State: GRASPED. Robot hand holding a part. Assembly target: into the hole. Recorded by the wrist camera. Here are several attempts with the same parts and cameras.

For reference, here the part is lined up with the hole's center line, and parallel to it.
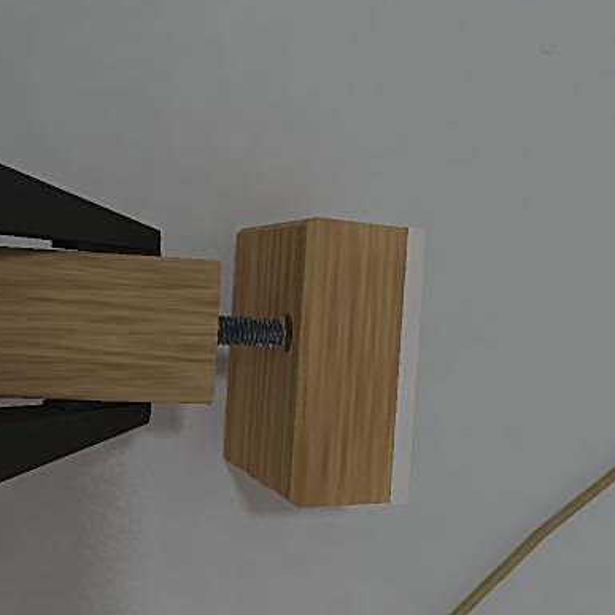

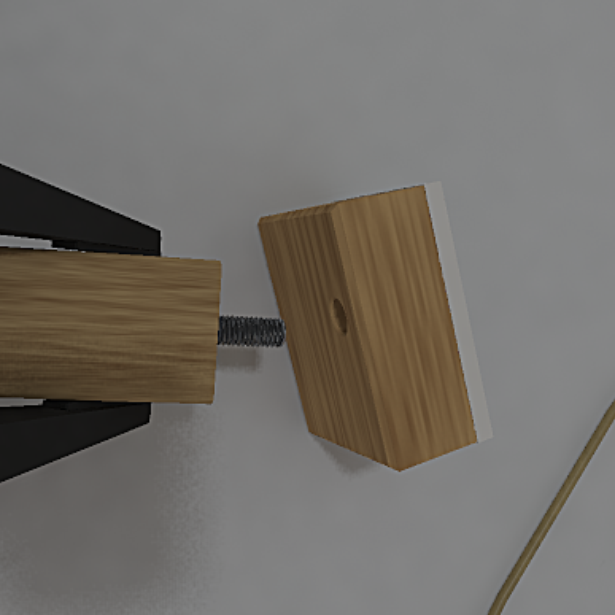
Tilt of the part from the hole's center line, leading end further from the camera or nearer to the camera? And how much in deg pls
further, 2.7 degrees
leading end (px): [281, 333]
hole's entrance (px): [338, 316]
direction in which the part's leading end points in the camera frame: [0.85, 0.04, 0.52]

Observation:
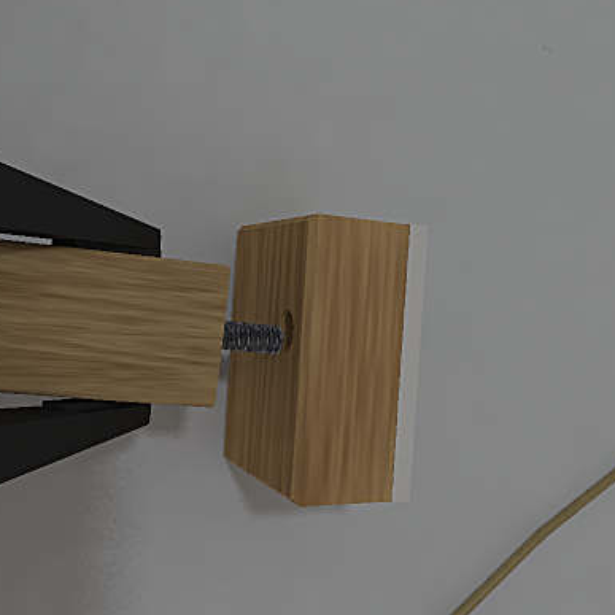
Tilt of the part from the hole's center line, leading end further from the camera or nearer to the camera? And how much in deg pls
further, 4.8 degrees
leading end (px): [278, 340]
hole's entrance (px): [286, 330]
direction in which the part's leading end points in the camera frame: [0.80, 0.09, 0.59]
